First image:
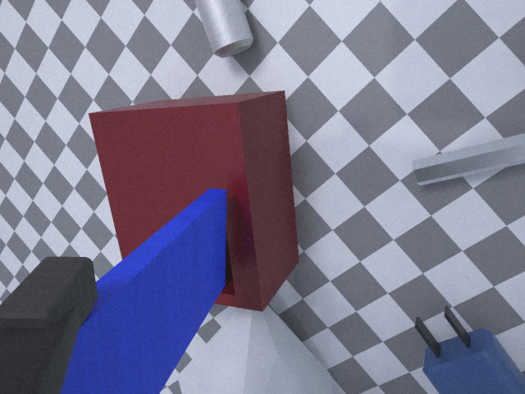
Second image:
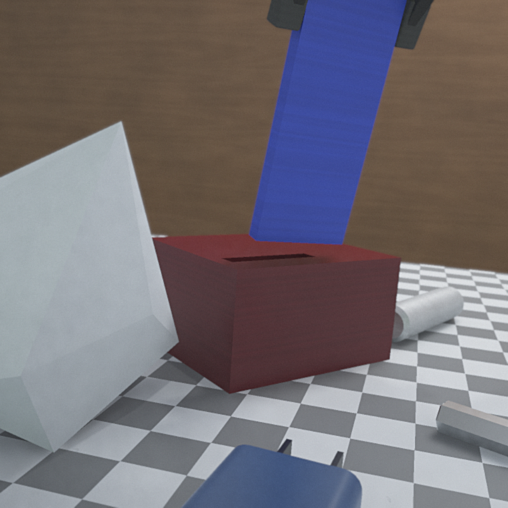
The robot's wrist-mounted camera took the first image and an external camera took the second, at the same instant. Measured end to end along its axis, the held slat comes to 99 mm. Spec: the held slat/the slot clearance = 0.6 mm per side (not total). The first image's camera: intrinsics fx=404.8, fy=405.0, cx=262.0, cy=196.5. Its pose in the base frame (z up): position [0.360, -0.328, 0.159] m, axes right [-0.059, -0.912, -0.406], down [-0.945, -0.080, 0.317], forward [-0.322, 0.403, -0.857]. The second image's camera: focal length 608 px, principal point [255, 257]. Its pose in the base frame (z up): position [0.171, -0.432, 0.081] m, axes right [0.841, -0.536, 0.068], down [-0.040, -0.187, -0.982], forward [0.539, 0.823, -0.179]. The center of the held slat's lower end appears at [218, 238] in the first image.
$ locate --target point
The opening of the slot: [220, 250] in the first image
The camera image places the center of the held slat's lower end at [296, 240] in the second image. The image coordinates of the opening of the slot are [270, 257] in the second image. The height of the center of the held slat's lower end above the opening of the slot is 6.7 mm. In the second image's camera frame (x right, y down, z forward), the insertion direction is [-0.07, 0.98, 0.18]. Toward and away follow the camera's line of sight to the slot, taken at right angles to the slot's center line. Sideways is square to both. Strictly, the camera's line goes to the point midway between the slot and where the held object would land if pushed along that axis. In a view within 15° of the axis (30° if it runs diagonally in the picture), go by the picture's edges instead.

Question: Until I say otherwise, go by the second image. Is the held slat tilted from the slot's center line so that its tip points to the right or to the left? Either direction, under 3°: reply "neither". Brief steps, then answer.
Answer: Tip at [296, 240]
50 mm back along its center line: [329, 100]
If it were straight, that would be at [308, 97]
The difference has a component of 21.0 px to the right
At about 2.95 px/mm, that's 21.0 / 2.95 = 7.1 mm
Its tail end leans asin(7.1 / 50) = 8° that way, so its tip points to the left
So: Left
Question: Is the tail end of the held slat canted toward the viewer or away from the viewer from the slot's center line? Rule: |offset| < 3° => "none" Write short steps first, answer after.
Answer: If it were straight, the held slat would be seen about 82° from end-on
It's seen about 74° from end-on
Its tail end leans 82 - 74 = 8° toward the viewer, so its tip points away from the viewer
So: Toward
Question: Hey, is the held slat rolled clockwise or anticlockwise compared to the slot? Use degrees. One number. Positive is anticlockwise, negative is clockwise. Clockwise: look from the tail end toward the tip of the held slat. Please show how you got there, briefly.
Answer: Across its tip, its midline runs from [252, 238] to [337, 242]
Matched to the slot, that would run from [256, 240] to [333, 239]
So it's rolled about 8° clockwise
So: -8
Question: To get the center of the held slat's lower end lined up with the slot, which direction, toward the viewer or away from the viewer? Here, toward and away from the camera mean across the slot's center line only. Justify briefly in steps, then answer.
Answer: The second image: tip at [296, 240], slot at [270, 257]
The first image: tip at [218, 238], slot at [220, 250]
Let g be the gap along the axis, d the offset away from the second image's camera, and s the offset to the right in the second image
s ≈ 9.0 mm
In the second image it looks 6.9 mm out along the axis: 0.98 g + 0.18 d = 6.9
In the first image it looks -3.9 mm across the axis (down is positive): -0.98 d - 0.21 s = -3.9
Solving: g = 6.7 mm, d = 2.1 mm
So: Toward
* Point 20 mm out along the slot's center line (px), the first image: [190, 276]
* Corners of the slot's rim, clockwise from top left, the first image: [205, 203], [222, 203], [235, 295], [219, 293]
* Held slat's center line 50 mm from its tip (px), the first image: [149, 321]
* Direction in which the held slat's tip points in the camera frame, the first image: [0.22, -0.30, 0.93]
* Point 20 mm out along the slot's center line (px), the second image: [274, 202]
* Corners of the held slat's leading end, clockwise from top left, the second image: [248, 235], [333, 239], [341, 244], [256, 241]
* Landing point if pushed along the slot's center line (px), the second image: [295, 258]
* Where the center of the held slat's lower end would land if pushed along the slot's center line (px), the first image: [227, 230]
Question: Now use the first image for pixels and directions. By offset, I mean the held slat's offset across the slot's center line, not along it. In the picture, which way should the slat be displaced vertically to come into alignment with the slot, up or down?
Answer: Down
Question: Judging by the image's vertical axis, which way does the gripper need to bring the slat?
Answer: Down
